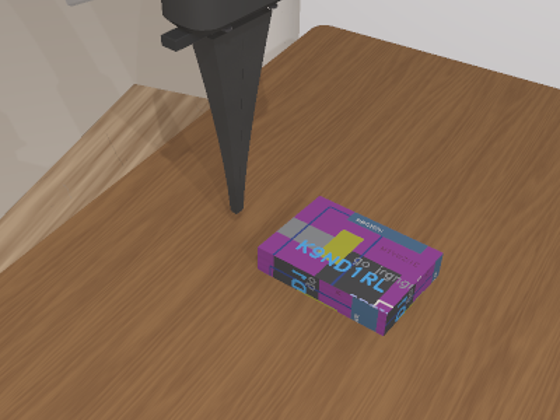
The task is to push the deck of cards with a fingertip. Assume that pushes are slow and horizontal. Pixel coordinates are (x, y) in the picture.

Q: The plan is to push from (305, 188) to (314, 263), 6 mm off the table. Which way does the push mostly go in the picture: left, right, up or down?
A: down

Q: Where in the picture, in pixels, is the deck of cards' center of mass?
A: (349, 261)

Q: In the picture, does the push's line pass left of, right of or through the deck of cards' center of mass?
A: Left of it

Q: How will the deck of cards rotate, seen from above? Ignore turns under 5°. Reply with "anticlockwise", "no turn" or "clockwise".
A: anticlockwise
